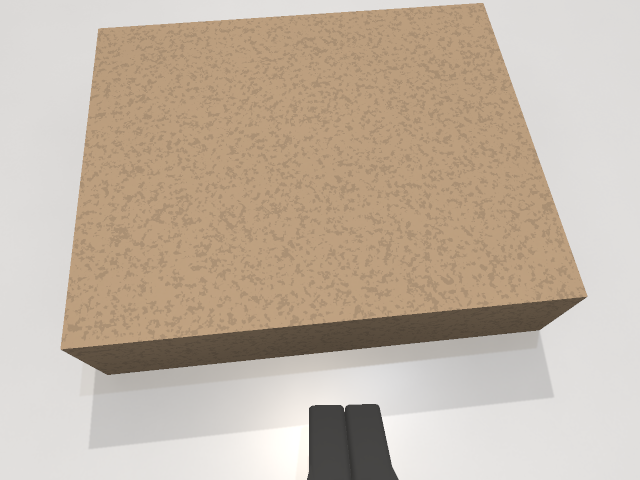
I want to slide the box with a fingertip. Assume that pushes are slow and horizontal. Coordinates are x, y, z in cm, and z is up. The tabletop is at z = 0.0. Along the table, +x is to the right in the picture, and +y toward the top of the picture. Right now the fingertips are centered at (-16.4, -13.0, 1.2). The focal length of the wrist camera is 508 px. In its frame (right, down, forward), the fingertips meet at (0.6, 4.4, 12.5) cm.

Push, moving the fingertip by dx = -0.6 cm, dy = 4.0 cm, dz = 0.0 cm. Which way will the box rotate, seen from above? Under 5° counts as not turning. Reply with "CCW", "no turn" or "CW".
no turn

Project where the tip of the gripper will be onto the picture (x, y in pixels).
(318, 270)

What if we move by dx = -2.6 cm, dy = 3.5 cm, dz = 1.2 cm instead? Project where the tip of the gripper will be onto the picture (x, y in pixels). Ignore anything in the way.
(244, 268)

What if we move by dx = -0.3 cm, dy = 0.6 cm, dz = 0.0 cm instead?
(331, 394)

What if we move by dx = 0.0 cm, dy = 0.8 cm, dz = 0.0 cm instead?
(343, 385)
